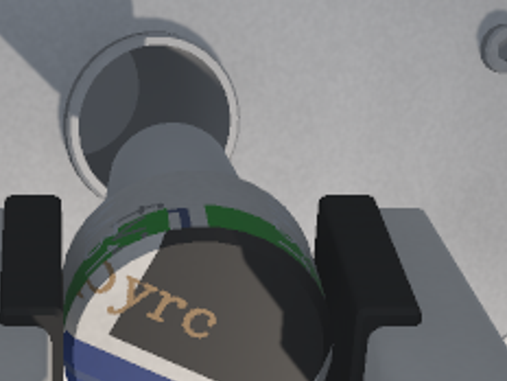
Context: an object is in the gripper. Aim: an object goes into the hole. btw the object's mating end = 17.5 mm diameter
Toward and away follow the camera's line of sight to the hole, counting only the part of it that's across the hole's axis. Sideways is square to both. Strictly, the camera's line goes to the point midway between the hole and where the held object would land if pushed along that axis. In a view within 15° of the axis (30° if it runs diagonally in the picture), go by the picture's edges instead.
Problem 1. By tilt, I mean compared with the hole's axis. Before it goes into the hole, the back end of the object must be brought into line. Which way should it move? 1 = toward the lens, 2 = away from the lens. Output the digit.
2
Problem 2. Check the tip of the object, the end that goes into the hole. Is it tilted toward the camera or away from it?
Away from it
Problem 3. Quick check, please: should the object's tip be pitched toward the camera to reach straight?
Yes
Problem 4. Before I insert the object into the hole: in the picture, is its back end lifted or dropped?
Dropped
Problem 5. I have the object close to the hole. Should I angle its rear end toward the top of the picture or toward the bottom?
Top
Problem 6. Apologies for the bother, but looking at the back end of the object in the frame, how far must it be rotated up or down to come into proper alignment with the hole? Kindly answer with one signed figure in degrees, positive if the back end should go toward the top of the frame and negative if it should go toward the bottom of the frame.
+19°
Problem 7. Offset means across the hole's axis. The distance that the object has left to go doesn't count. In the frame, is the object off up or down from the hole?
down
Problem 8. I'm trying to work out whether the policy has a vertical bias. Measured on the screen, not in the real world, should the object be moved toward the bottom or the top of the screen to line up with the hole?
Top
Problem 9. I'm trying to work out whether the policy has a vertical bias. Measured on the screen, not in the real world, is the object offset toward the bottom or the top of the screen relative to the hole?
Bottom
